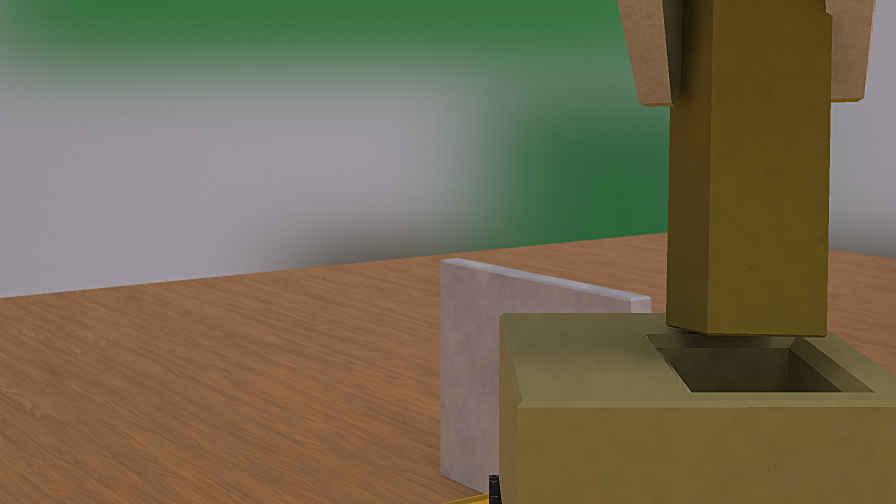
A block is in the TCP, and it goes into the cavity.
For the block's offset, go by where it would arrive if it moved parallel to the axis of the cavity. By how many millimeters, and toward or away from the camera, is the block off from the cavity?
8.0 mm away from the camera.
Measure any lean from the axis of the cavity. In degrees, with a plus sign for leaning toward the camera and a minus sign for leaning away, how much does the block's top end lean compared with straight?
-8.9°
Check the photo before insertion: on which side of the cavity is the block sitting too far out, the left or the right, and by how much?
The left, 1.4 mm
